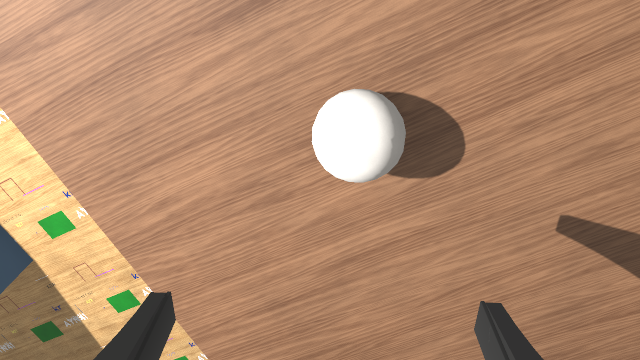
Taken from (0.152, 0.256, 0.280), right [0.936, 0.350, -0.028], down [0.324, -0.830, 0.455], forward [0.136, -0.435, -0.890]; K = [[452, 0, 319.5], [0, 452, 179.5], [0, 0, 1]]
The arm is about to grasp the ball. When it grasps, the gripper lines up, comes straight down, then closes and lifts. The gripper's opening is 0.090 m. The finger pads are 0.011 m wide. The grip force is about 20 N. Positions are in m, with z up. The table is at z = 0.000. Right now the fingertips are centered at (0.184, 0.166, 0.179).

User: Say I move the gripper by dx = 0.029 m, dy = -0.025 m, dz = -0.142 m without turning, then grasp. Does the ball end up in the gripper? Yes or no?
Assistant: No

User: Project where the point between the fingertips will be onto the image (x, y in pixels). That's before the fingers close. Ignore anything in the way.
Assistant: (358, 187)

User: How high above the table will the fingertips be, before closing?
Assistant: 0.037 m
